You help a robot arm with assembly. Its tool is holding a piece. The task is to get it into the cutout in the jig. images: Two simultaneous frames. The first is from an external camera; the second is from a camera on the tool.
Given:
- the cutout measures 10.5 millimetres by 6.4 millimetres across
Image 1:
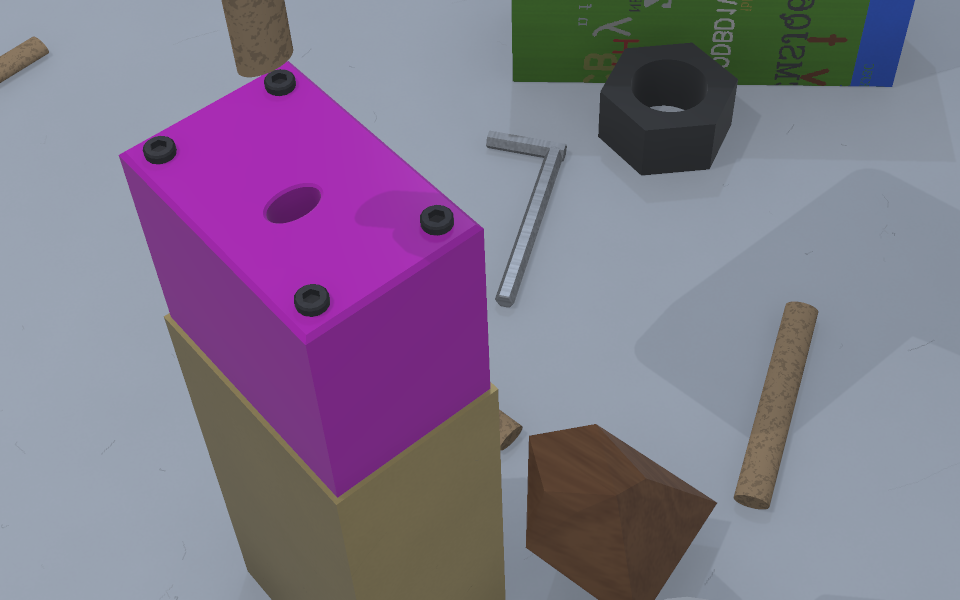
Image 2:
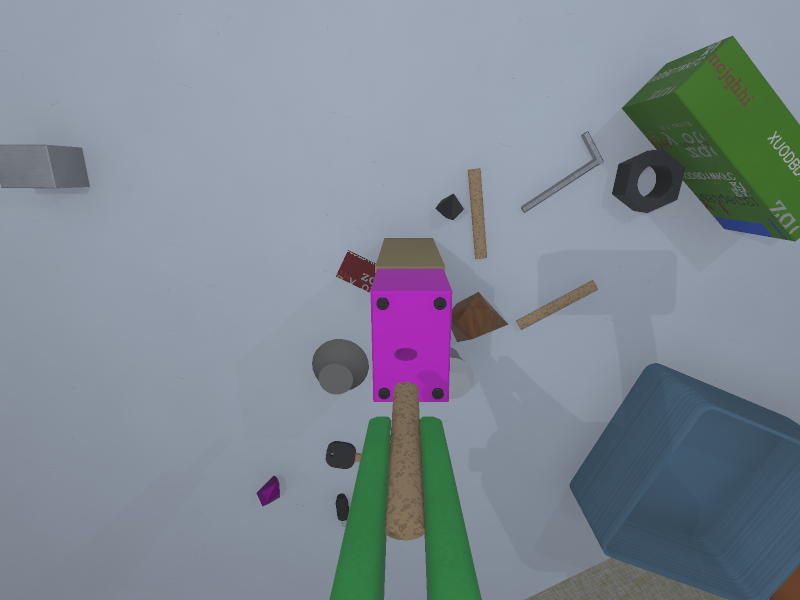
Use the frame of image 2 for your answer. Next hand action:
It's lined up and straight, so guide it straight in.
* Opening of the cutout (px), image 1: [293, 203]
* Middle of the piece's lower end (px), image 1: [265, 59]
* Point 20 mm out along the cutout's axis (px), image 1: [276, 117]
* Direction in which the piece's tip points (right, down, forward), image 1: [0.03, 0.62, 0.78]
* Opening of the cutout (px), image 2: [405, 355]
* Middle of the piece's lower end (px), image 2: [406, 388]
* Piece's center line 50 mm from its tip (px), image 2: [405, 476]
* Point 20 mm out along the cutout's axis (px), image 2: [405, 374]
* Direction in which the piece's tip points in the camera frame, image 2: [0.02, -0.29, 0.96]
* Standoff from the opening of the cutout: 32 mm
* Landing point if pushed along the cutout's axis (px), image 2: [405, 355]
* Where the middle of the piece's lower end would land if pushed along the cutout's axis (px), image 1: [293, 202]
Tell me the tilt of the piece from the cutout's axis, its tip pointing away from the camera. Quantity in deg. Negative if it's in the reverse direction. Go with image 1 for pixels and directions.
0
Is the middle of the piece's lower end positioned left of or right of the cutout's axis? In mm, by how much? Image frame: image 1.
0 mm
